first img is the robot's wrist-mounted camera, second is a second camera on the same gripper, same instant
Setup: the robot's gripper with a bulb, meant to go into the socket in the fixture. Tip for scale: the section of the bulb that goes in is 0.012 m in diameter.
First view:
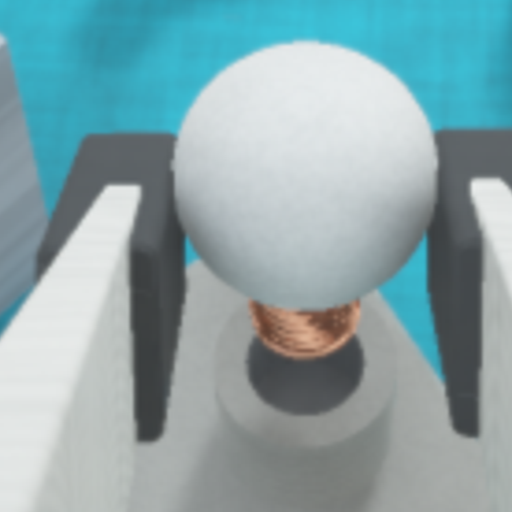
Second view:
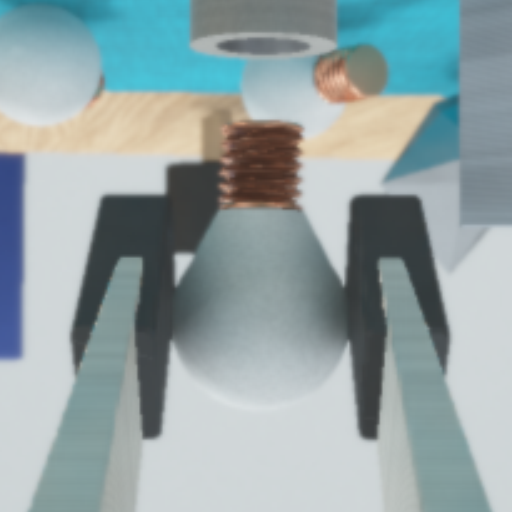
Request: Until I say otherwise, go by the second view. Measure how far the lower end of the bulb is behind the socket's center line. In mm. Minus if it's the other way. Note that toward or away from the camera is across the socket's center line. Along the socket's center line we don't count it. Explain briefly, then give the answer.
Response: The second view: leading end at (263, 125), socket at (263, 46)
The first view: leading end at (304, 309), socket at (305, 361)
Let g be the gap along the axis, d the offset away from the second view's camera, and s the offset to the right in the second view
s ≈ 0.0 mm
In the second view it looks 10.9 mm out along the axis: 0.98 g + 0.18 d = 10.9
In the first view it looks 5.4 mm out along the axis: 0.47 g + 0.88 d = 5.4
Solving: g = 11.1 mm, d = 0.2 mm
=> 0.2
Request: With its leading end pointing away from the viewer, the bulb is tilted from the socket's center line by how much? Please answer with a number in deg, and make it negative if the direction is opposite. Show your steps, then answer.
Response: If it were straight, the bulb would be seen about 84° from end-on
It's seen about 81° from end-on
Its tail end leans 84 - 81 = 3° toward the viewer, so its leading end points away from the viewer
=> 3
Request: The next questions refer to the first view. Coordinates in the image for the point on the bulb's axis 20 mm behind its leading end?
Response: (305, 212)
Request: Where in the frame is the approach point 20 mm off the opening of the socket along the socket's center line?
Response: (304, 267)
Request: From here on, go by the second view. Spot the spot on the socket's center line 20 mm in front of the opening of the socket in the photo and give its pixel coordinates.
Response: (262, 190)
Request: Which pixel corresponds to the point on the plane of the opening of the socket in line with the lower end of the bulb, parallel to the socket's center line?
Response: (263, 46)
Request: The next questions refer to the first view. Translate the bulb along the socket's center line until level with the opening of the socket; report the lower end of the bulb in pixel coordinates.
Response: (305, 359)
